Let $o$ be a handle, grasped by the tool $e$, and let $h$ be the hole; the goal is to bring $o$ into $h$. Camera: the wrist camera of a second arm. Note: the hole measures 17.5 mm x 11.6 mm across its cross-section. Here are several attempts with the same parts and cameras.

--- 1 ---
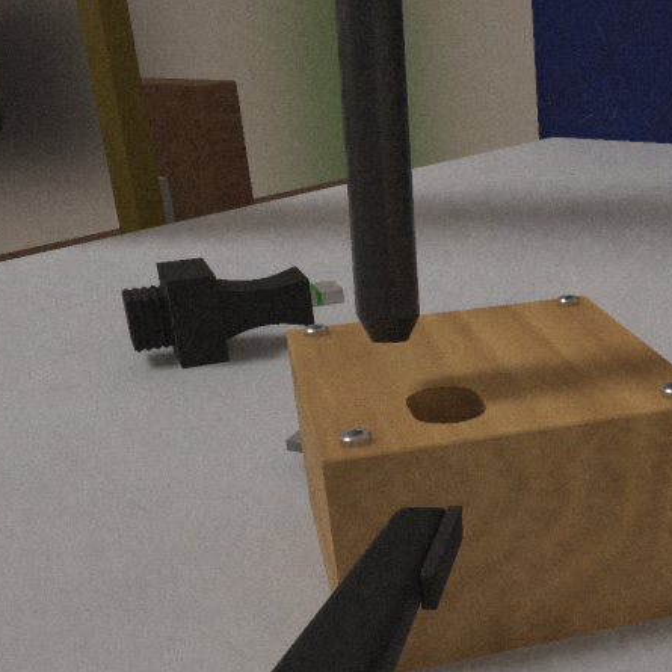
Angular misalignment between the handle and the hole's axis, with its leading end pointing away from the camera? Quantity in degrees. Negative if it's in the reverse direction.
-10
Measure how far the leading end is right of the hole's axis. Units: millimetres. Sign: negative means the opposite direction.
-7.8
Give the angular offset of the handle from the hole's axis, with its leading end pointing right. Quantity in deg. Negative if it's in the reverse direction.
-2
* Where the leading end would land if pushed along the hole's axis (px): [395, 395]

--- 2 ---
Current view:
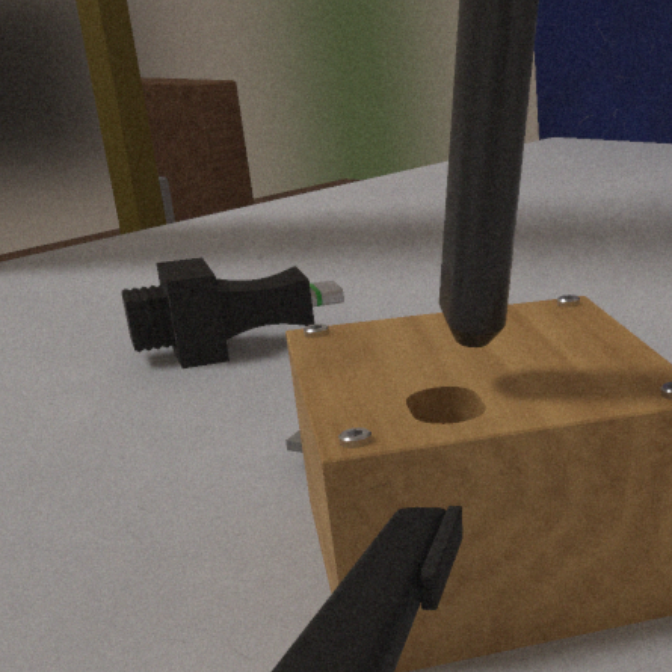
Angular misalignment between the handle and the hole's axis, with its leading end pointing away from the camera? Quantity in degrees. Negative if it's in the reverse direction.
+11
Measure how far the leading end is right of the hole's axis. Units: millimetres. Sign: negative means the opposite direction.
+4.9
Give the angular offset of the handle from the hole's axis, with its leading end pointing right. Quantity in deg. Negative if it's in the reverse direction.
-8
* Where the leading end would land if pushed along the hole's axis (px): [474, 385]

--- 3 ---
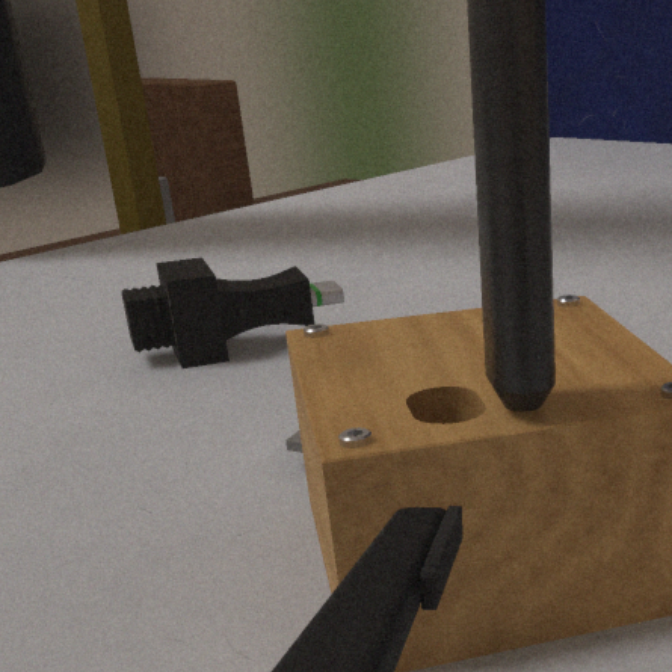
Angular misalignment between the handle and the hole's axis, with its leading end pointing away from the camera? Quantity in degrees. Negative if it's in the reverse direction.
-1
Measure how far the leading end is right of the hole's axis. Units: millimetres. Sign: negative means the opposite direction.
+11.8
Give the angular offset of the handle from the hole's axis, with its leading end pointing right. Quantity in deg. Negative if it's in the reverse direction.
-1
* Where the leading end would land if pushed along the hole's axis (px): [521, 409]

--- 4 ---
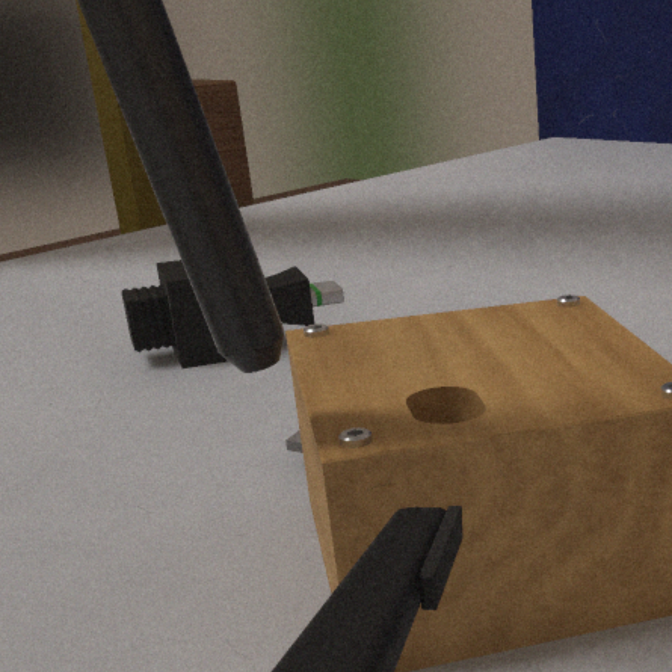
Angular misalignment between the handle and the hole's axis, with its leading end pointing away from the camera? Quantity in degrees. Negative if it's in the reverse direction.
+1
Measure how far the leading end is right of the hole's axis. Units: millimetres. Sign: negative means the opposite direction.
-26.8
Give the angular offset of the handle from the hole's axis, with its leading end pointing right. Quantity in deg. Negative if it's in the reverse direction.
+11
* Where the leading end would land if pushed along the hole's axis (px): [270, 431]

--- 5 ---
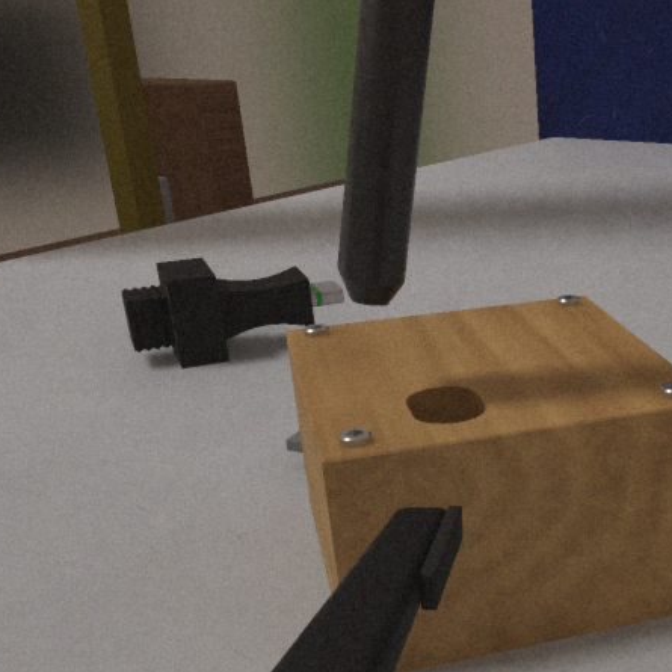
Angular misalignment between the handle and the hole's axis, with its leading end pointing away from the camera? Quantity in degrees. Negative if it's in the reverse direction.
-2
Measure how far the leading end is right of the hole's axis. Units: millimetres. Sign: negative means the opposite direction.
-10.3
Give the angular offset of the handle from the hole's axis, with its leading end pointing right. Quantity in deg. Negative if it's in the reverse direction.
-12
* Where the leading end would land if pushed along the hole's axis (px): [379, 396]

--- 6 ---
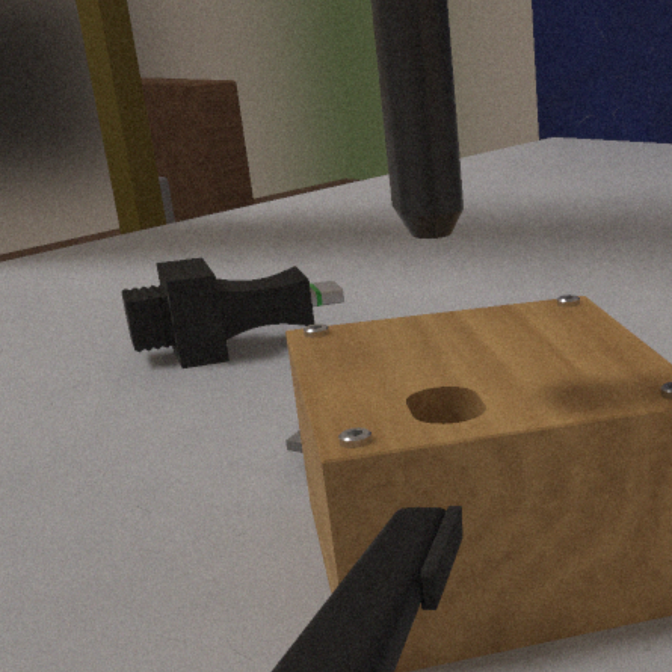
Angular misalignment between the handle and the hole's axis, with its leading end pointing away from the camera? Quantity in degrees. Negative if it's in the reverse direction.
0
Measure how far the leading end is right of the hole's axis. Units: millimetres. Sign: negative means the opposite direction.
0.0
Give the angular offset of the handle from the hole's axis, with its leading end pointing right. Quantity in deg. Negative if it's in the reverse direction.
0
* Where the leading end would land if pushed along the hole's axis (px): [445, 404]

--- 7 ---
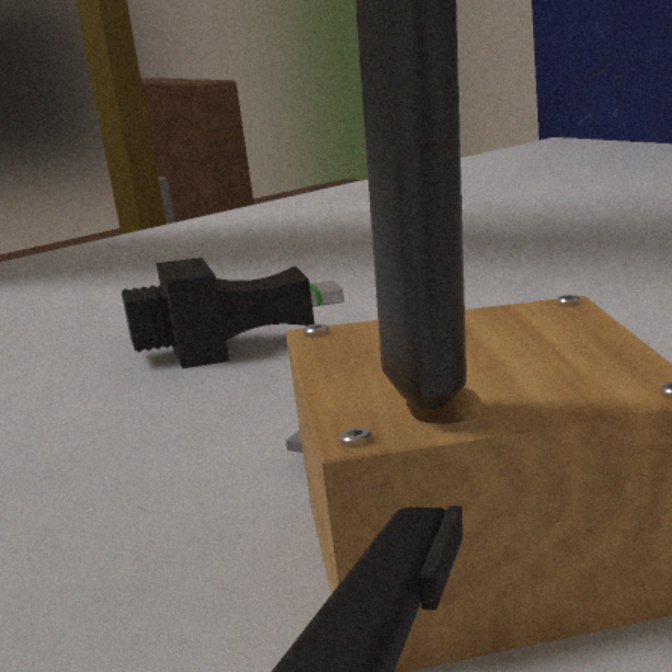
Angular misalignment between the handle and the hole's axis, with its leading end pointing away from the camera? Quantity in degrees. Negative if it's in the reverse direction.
+10
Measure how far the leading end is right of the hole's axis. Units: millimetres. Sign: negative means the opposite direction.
-3.1
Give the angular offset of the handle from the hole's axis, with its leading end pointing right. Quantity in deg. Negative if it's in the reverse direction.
-2
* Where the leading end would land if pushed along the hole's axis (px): [426, 416]

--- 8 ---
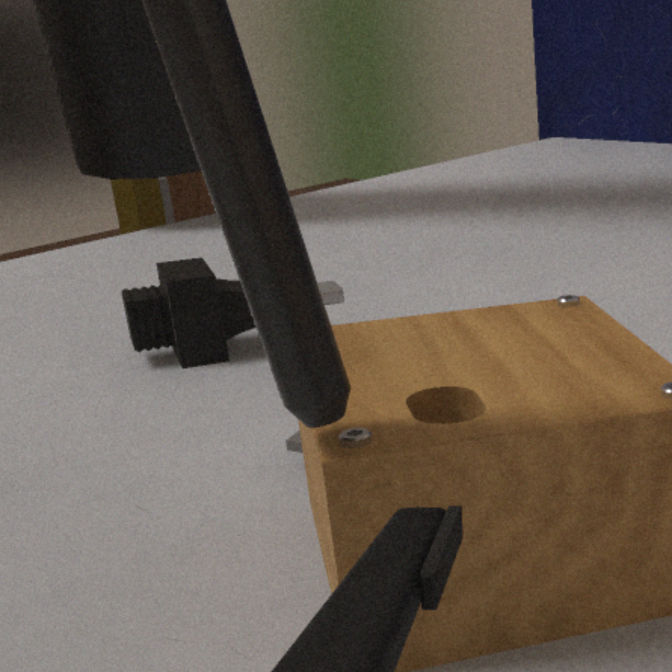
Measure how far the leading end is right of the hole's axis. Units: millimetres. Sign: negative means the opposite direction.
-18.3
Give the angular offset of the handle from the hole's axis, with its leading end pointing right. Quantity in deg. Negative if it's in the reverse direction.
+10
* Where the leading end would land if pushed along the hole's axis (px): [327, 443]
